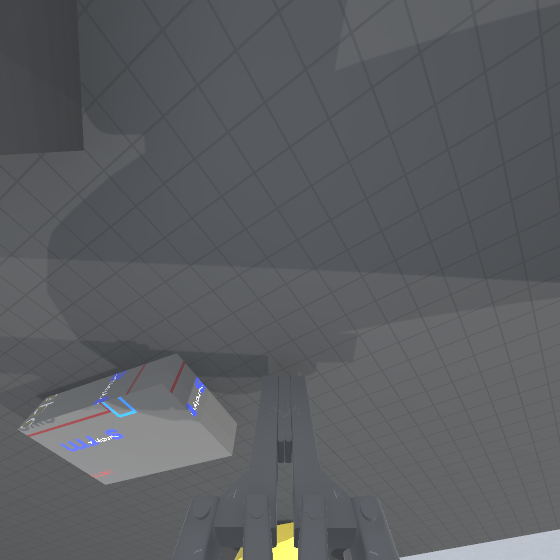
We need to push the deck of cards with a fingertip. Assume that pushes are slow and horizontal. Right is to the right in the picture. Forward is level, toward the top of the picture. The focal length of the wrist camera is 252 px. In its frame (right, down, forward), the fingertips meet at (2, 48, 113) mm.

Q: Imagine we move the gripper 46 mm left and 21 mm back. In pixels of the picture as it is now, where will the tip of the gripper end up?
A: (189, 414)

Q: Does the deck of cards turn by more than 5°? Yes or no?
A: No

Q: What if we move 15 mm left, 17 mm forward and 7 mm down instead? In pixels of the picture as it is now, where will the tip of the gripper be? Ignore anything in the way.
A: (251, 347)

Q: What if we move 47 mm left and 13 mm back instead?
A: (185, 404)

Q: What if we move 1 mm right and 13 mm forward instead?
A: (286, 366)

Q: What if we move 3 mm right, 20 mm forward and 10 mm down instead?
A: (290, 339)

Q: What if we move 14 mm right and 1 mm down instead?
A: (315, 385)
